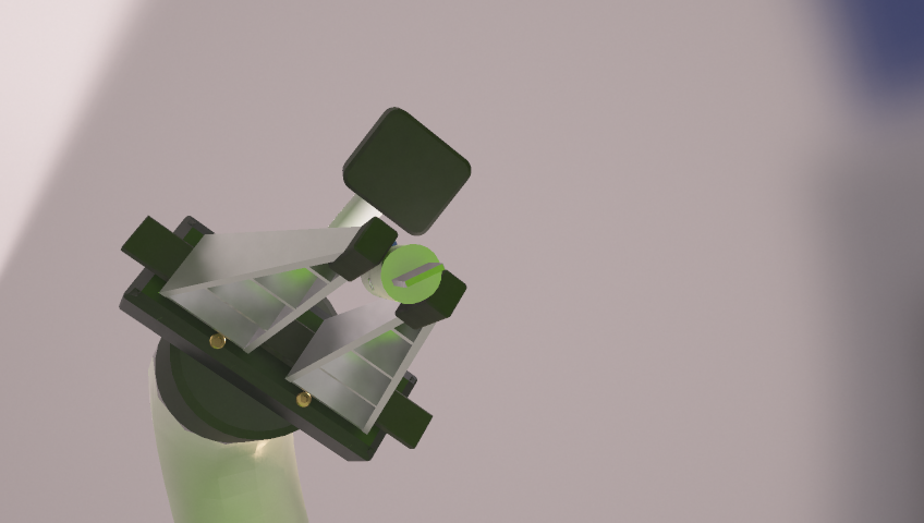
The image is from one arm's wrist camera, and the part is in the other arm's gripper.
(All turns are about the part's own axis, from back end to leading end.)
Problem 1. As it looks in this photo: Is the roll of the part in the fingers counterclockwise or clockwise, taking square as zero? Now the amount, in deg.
29.4 degrees clockwise

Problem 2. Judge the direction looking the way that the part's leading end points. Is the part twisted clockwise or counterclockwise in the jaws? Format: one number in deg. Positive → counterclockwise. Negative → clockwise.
29.4

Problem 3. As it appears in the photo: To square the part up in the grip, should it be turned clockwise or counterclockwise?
Counterclockwise
